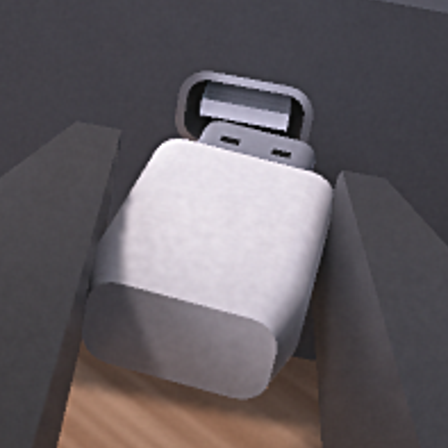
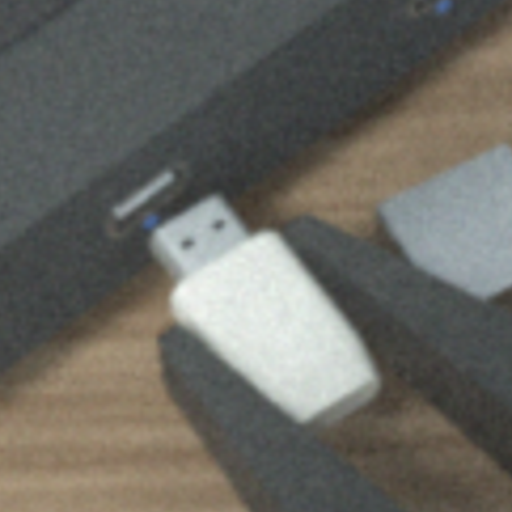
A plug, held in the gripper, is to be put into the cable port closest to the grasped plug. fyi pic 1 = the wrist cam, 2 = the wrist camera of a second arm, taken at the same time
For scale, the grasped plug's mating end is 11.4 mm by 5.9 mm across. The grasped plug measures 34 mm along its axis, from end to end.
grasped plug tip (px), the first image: (257, 157)
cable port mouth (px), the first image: (243, 117)
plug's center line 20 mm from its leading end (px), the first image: (216, 252)
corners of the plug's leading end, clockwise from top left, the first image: (207, 116), (319, 144), (306, 197), (197, 168)
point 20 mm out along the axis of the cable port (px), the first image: (223, 201)
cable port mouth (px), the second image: (148, 199)
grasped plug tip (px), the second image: (185, 222)
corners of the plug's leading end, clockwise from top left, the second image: (149, 232), (220, 190), (220, 211), (150, 253)
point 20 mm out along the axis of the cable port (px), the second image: (244, 299)
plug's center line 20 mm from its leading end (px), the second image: (271, 332)
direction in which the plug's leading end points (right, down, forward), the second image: [-0.60, -0.74, 0.32]
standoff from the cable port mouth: 5.1 mm
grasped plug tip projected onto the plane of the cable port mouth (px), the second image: (161, 196)
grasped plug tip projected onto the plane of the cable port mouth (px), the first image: (260, 137)
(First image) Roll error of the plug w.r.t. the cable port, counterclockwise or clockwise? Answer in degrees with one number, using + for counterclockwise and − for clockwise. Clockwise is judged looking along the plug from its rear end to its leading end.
-2
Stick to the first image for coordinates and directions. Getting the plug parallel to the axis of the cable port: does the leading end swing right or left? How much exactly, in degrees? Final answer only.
5° left
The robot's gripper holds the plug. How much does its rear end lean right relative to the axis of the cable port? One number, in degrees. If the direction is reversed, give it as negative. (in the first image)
-5
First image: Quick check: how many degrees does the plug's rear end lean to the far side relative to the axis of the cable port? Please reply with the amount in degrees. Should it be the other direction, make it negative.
2
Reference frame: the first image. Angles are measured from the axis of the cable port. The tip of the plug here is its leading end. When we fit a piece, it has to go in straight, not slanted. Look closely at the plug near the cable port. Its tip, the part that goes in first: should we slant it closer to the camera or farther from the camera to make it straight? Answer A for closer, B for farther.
B
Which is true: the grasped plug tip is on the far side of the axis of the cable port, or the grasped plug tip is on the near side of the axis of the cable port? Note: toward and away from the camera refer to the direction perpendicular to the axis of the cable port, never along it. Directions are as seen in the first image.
far side
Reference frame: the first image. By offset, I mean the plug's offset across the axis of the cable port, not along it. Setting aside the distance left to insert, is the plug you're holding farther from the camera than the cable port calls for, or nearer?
Farther
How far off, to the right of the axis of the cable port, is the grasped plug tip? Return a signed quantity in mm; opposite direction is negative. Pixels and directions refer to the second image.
1.5
